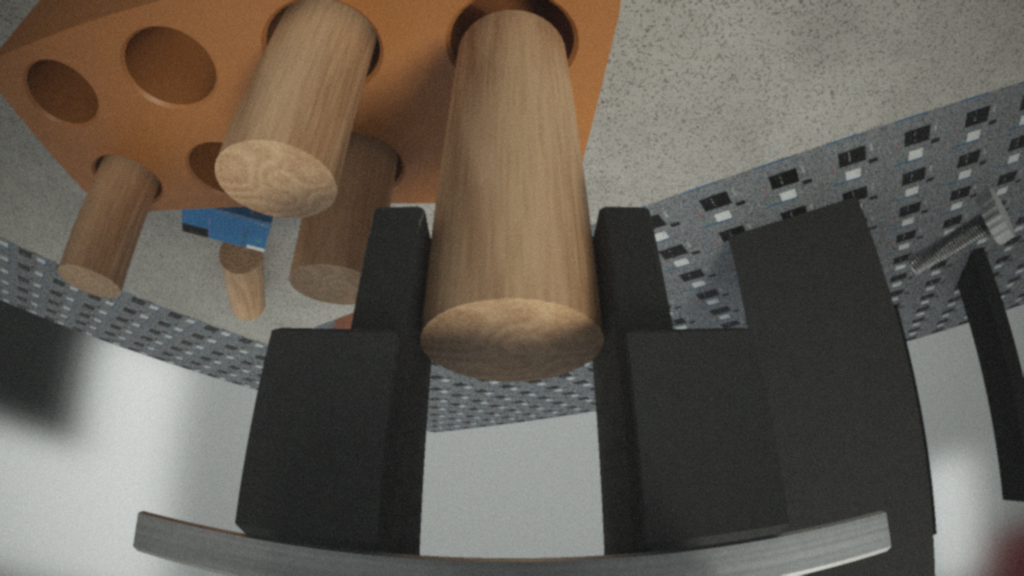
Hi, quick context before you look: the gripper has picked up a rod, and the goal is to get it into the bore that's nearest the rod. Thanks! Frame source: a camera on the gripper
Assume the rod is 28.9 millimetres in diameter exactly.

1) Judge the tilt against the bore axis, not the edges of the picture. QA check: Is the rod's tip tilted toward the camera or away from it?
The tip is tilted 7.6° away from the camera.
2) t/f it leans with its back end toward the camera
true
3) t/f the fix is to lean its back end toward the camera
false
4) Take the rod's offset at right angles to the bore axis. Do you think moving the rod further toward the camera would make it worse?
No
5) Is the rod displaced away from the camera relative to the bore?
Yes
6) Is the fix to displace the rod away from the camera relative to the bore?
No
